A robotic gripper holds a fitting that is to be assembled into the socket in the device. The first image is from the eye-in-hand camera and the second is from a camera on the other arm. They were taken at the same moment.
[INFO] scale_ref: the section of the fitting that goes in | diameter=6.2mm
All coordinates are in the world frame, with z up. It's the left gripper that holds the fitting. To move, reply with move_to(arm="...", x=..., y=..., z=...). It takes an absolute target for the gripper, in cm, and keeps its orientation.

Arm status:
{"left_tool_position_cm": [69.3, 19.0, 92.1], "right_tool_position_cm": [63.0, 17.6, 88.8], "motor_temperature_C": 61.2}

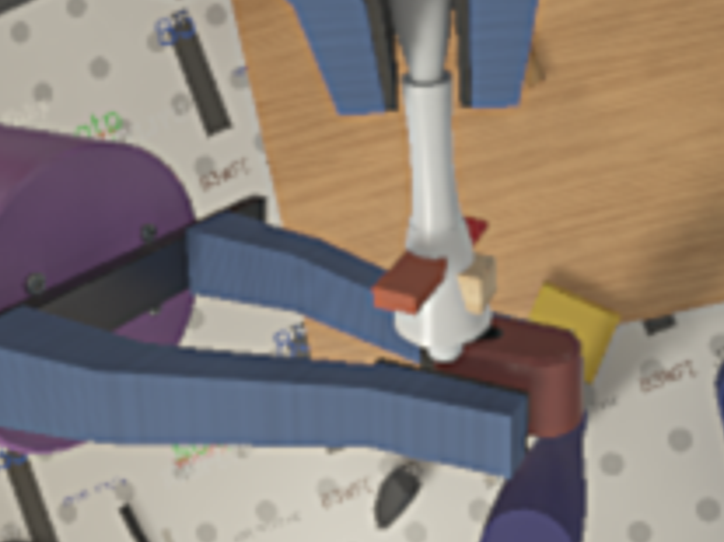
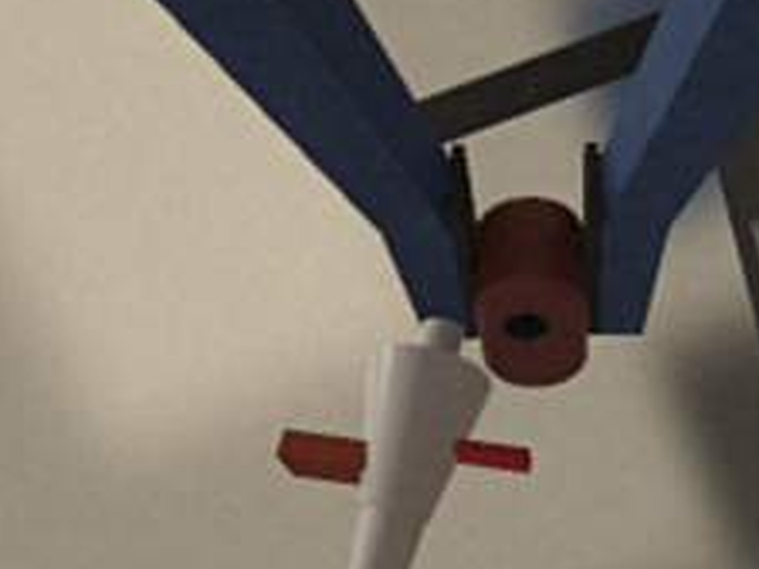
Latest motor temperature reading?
61.2 C
